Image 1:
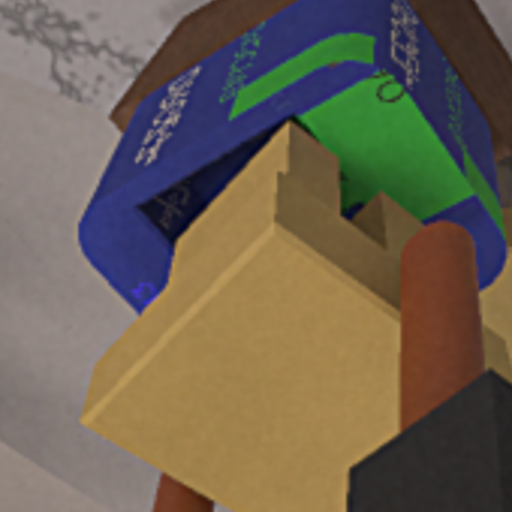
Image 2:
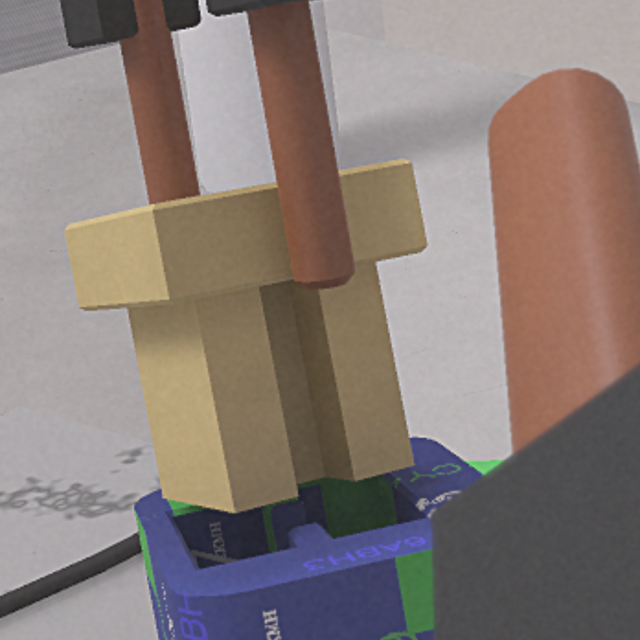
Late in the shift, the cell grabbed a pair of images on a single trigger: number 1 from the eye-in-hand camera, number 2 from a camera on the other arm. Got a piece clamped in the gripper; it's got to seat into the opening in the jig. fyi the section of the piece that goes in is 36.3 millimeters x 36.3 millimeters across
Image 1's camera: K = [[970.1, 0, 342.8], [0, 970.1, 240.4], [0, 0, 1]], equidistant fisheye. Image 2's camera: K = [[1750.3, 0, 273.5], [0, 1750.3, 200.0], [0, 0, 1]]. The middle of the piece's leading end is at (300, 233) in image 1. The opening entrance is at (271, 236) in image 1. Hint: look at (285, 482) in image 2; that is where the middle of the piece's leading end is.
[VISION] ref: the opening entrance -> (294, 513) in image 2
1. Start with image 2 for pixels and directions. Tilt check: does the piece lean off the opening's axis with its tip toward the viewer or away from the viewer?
toward
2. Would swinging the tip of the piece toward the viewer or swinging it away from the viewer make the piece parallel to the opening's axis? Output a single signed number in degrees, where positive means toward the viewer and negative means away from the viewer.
-5
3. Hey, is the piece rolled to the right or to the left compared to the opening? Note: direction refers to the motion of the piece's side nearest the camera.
right
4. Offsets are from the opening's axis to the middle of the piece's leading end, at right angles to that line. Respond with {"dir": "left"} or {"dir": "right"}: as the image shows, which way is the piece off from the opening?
{"dir": "left"}
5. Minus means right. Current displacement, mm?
0.7 mm
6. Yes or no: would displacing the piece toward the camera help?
Yes
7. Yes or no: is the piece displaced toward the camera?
No
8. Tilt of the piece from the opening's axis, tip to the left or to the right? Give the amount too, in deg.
right, 1°
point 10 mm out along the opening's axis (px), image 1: (265, 264)
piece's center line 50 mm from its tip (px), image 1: (296, 395)
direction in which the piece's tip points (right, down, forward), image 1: [-0.02, -0.53, 0.84]
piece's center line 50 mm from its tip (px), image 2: (235, 220)
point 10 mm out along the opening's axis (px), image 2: (285, 460)
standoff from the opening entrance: 0.41 cm
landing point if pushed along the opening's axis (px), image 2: (289, 503)
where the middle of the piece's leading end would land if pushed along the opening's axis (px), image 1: (302, 222)
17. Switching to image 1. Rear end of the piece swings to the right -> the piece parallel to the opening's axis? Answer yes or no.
no
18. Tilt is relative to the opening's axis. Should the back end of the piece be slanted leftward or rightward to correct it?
It should be slanted leftward.
